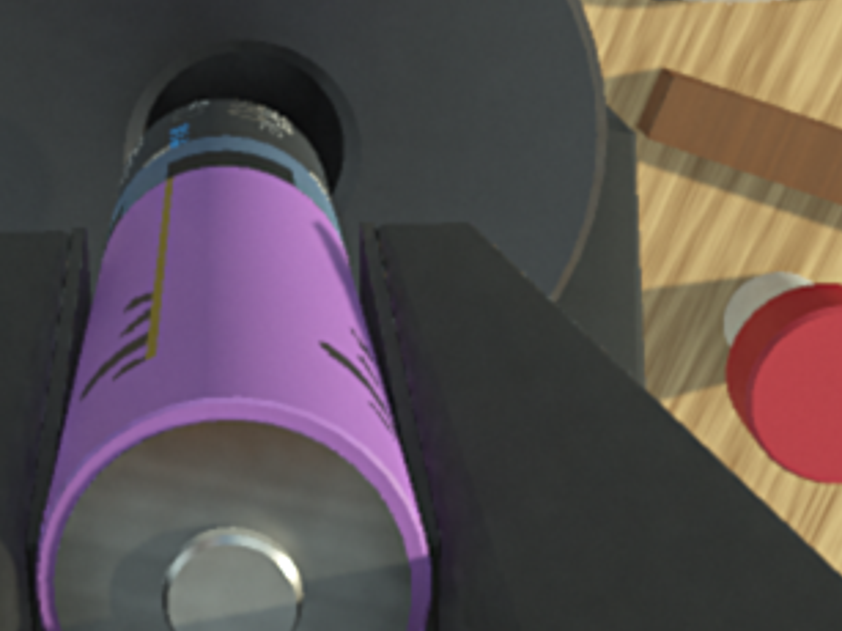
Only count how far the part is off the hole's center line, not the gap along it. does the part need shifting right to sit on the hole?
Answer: yes
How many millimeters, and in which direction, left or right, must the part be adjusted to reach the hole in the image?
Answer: 2 mm, right
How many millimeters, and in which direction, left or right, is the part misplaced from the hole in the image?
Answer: 2 mm, left
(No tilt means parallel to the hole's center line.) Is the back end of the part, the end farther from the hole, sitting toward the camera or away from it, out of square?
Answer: Toward the camera
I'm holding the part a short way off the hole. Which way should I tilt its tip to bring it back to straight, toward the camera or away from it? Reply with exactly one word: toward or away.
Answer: toward
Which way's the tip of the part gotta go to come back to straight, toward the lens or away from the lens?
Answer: Toward
